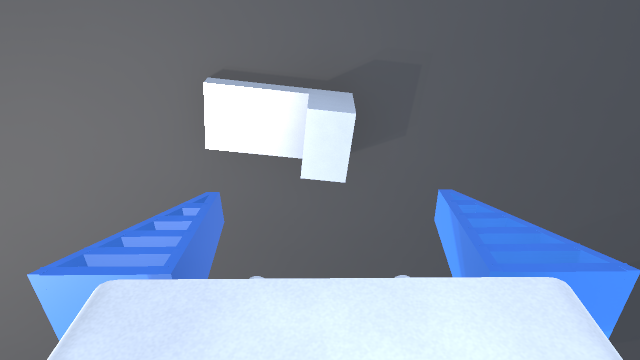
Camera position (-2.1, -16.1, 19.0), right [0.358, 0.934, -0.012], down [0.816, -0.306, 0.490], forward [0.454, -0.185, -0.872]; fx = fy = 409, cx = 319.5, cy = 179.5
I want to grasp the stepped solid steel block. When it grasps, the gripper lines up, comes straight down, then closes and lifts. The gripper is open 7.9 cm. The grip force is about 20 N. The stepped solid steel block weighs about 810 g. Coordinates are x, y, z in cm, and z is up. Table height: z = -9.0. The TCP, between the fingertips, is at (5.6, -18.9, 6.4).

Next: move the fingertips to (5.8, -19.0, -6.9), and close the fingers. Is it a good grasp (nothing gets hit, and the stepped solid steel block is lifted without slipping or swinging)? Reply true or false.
true

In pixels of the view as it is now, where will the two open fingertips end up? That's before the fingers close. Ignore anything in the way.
(265, 99) and (386, 97)

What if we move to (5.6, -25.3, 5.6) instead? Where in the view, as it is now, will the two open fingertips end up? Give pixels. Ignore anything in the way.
(88, 243) and (278, 241)
